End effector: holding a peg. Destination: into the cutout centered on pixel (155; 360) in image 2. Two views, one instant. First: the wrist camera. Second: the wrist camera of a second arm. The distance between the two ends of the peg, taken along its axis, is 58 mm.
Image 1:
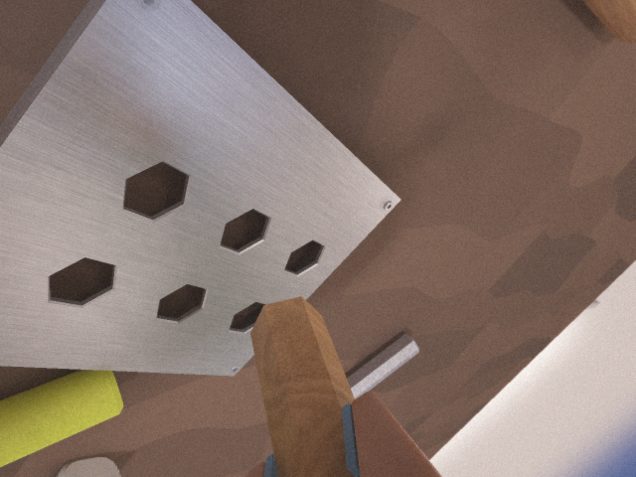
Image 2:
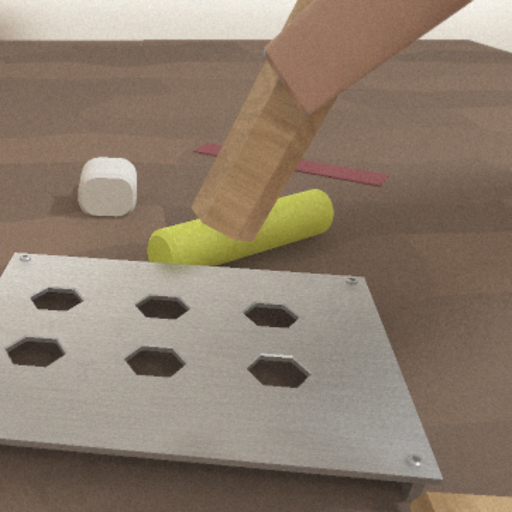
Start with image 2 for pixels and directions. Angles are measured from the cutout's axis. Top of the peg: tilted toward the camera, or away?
Away
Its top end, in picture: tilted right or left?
right
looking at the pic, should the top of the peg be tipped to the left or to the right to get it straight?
left
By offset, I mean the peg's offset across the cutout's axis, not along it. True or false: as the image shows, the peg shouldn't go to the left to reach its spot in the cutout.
False
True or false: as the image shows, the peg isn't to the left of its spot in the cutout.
True
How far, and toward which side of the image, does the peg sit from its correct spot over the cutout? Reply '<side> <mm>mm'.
right 15.3mm
